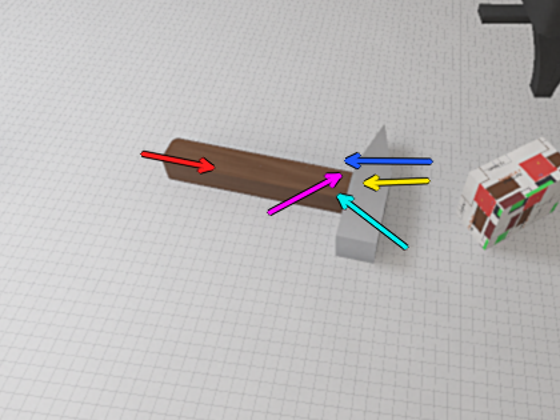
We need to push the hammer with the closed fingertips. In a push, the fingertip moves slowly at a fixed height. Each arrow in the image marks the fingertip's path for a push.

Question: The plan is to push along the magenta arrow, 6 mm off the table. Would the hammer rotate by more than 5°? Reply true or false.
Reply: true
